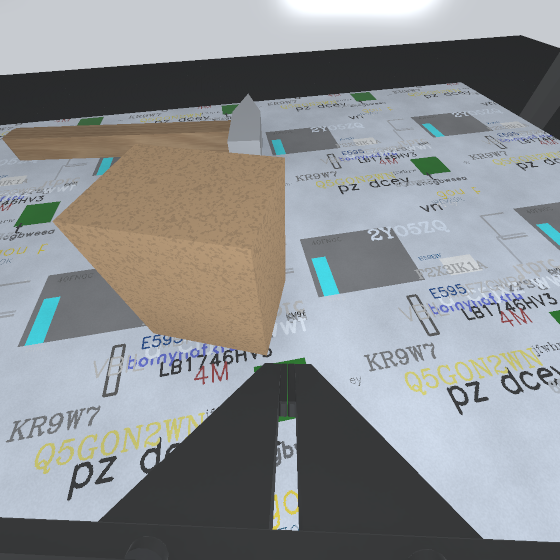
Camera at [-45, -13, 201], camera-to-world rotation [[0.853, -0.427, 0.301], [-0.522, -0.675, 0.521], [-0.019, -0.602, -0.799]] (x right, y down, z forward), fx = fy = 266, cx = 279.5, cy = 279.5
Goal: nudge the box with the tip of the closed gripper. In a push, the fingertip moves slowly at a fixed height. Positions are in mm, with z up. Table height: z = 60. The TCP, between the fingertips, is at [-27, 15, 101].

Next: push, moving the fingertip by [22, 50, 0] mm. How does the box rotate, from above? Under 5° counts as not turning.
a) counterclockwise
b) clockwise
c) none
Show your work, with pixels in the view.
The push goes from [287, 369] to [270, 260].
In the view, it goes mostly up.
The center of mass is at [207, 260].
The push's line passes right of the center of mass.
Pushing up, right of the center of mass, turns it counterclockwise.
Answer: a

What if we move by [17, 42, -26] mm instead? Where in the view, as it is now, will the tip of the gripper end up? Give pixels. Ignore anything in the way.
[272, 304]

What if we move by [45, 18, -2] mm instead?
[349, 287]
